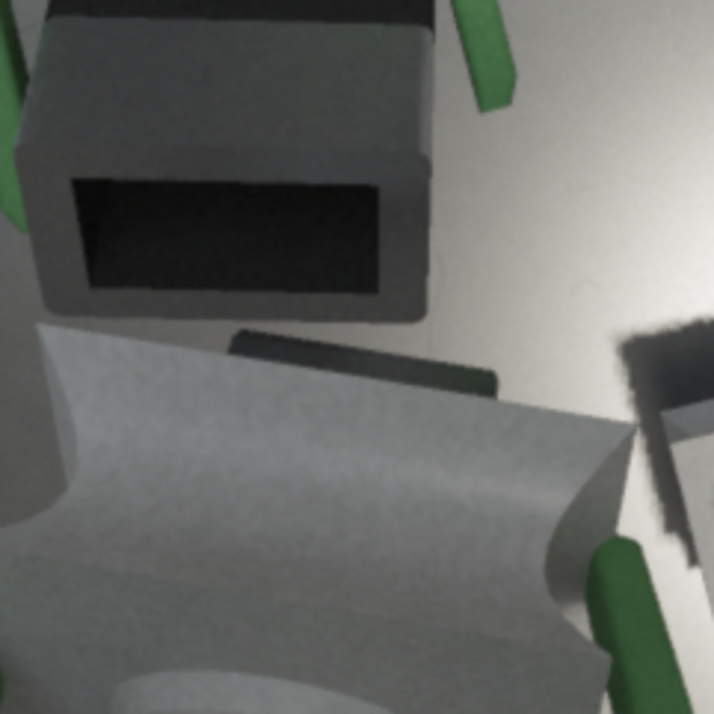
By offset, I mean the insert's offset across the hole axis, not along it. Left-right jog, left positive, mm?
9.7 mm
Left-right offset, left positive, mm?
-9.7 mm
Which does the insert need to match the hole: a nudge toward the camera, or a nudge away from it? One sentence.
It needs a nudge toward the camera.
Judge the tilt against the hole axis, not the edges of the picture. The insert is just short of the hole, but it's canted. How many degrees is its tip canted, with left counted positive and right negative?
-9.1°
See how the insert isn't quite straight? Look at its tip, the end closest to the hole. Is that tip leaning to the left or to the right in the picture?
Right
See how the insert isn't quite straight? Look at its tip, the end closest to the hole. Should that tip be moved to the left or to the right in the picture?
Left
